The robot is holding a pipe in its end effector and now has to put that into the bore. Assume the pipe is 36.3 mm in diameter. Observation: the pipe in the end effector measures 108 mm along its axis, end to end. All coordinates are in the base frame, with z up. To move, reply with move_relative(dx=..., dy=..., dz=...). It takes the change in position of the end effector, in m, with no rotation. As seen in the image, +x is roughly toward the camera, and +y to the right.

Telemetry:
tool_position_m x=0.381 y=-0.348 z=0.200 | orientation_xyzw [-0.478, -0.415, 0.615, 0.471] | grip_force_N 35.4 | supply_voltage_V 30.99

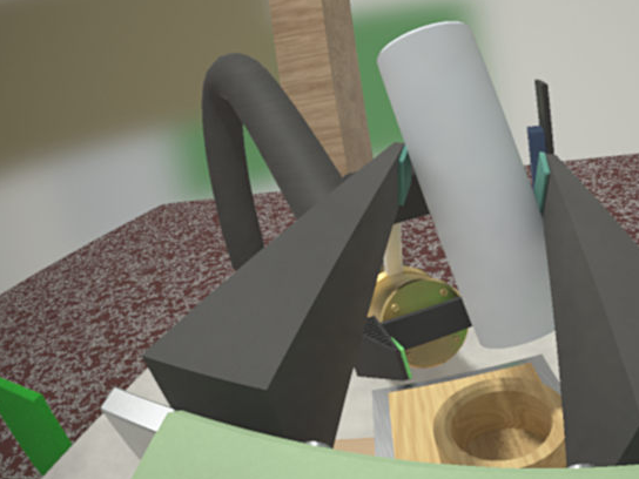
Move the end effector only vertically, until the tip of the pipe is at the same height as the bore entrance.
move_relative(dx=0.000, dy=0.000, dz=-0.030)
